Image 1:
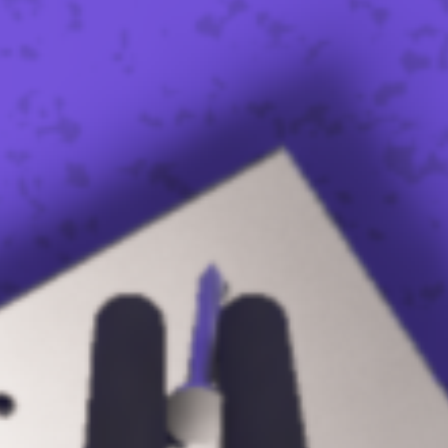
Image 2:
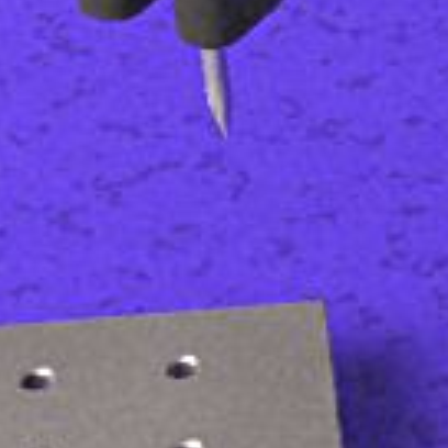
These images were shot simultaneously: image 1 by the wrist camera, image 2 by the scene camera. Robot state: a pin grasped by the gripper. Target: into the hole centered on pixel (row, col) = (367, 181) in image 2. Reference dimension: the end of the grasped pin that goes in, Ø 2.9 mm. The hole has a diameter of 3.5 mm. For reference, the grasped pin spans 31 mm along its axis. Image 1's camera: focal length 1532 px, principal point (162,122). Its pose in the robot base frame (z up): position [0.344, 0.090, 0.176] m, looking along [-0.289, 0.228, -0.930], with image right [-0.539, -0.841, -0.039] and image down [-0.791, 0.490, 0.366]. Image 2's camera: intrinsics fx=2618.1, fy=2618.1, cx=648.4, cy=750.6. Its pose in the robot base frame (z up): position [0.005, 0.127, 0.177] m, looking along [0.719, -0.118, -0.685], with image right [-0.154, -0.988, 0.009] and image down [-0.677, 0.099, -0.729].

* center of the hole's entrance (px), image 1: (214,288)
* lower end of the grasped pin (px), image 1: (212,263)
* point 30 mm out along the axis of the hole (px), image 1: (212,414)
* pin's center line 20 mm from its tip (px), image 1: (203,353)
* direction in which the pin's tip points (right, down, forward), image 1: [0.08, -0.37, 0.93]
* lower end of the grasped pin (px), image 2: (225,135)
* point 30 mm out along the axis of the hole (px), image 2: (150,141)
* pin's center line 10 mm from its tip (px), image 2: (213,56)
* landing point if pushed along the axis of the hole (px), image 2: (244,301)
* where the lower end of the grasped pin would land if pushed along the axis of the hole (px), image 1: (214,182)

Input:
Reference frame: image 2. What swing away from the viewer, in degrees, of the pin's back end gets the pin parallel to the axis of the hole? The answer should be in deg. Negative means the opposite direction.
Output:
-1.3

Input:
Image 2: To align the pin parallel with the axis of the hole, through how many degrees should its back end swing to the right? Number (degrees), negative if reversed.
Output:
1.9

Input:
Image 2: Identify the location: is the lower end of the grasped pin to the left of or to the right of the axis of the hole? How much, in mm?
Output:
8 mm right

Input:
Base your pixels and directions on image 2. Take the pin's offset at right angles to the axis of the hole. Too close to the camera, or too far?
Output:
Too far.

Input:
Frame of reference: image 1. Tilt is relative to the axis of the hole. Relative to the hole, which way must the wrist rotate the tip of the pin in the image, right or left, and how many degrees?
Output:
Left, 2.3 degrees
